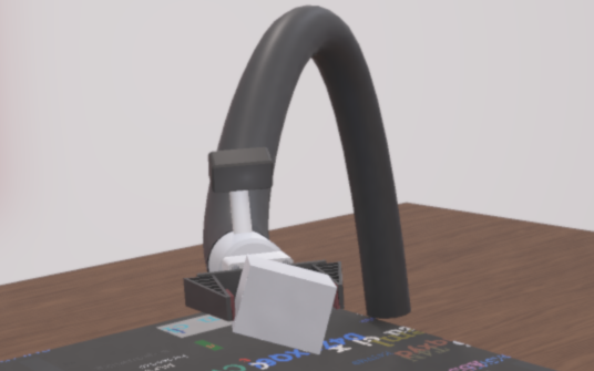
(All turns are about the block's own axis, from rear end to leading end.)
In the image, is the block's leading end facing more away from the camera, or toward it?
Toward

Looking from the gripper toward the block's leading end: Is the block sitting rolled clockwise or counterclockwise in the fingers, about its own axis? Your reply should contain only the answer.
Counterclockwise
